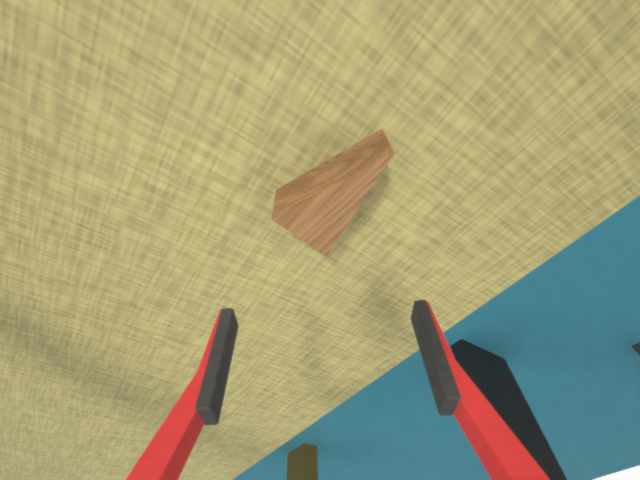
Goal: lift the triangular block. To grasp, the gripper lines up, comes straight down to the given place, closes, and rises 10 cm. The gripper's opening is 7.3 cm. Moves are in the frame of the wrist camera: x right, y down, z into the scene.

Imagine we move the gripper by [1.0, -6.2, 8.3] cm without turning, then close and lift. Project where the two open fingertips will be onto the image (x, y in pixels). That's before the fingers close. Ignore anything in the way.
[282, 195] and [391, 191]

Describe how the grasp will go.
A finger hits the triangular block on the way in.
